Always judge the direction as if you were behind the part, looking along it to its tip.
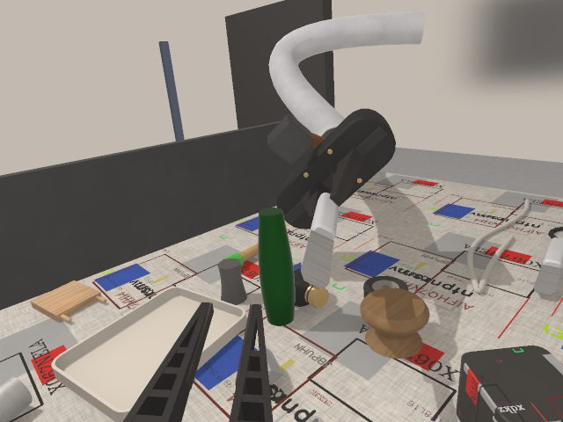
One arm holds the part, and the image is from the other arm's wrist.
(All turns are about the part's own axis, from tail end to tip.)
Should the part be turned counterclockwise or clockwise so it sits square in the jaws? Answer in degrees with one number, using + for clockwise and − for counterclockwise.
-18
